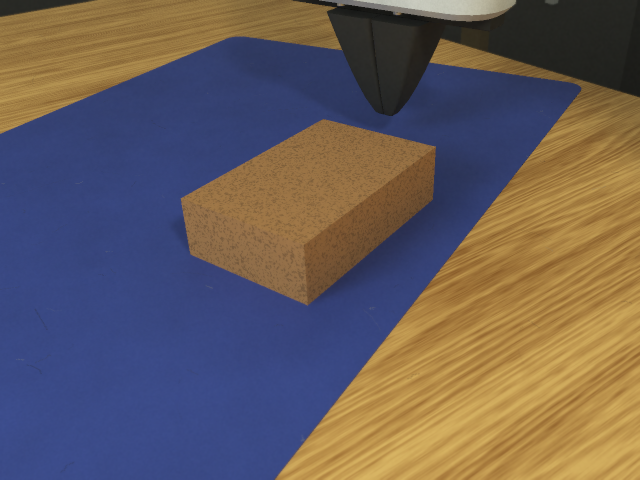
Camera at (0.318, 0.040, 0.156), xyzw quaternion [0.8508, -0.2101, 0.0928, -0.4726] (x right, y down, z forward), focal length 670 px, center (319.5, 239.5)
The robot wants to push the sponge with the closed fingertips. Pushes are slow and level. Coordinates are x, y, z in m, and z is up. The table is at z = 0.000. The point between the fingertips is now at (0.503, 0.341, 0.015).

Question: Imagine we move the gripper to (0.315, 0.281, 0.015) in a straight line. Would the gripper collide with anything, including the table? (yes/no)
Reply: yes
